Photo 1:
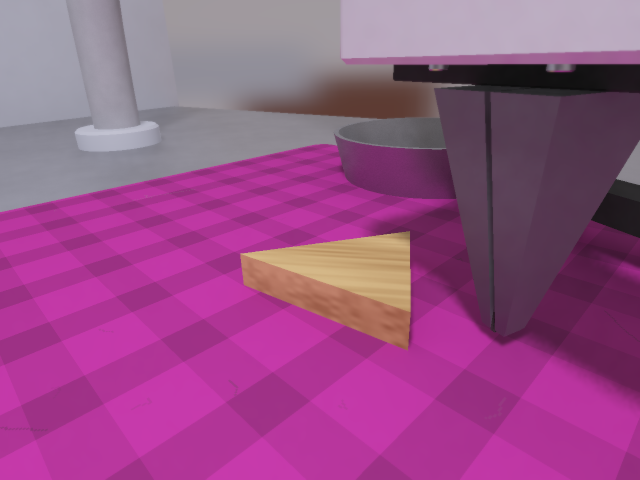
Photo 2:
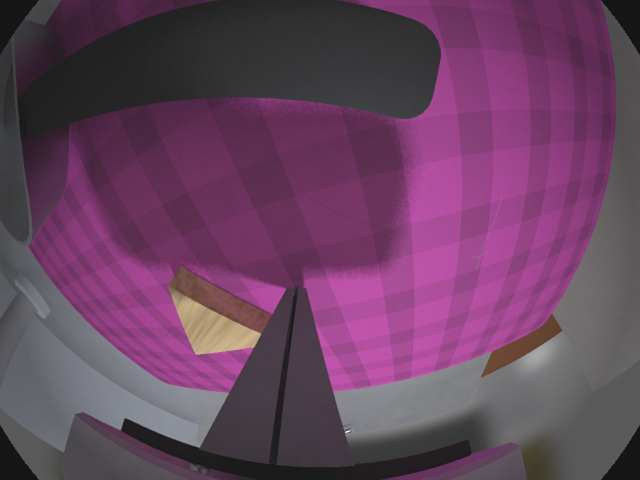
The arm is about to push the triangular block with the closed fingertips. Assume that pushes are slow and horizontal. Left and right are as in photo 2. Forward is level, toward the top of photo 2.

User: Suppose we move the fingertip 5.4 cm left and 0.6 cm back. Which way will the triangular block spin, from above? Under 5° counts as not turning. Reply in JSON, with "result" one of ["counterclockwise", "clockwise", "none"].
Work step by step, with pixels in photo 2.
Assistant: The push goes from (297, 293) to (197, 295).
In photo 2, it goes mostly left.
The center of mass is at (216, 323). Projected to the push's height, it's at (217, 319).
The push's line passes above the center of mass.
Pushing left, above the center of mass, turns it counterclockwise.
Answer: {"result": "counterclockwise"}

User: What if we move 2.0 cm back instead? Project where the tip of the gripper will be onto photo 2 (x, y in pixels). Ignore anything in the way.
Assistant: (300, 319)

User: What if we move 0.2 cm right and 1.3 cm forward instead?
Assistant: (300, 272)

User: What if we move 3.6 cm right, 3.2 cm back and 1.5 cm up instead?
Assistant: (367, 351)
